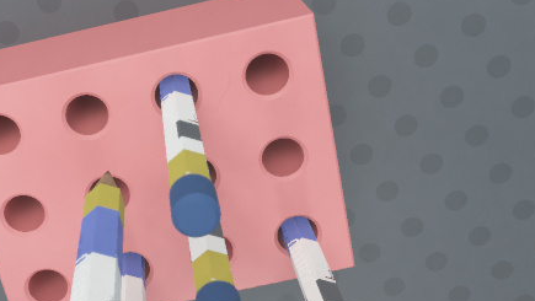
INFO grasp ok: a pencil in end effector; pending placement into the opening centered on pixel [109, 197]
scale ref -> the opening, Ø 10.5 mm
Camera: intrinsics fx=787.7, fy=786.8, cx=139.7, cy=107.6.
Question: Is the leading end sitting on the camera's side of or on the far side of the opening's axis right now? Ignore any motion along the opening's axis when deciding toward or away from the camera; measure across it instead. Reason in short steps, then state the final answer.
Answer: Leading end at [107, 172], opening at [109, 197]
Gap along the axis ≈ 18.7 mm
Pushed straight in, it lands at [110, 140]
Its miss has a component of 56.5 px towards the camera
Scale that way ≈ 3.68 px/mm
Offset = 56.5 / 3.68 = 15.4 mm
Final answer: Camera's side
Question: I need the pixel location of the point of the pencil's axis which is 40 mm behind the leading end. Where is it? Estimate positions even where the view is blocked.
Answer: [99, 267]
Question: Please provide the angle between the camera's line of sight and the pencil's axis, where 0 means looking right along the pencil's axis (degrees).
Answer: 25°
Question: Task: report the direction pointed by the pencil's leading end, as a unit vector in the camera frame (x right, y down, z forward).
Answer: [0.00, -0.34, 0.94]
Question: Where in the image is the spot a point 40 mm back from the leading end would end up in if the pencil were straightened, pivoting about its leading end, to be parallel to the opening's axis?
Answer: [101, 268]
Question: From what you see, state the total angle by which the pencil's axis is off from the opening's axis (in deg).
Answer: 1°
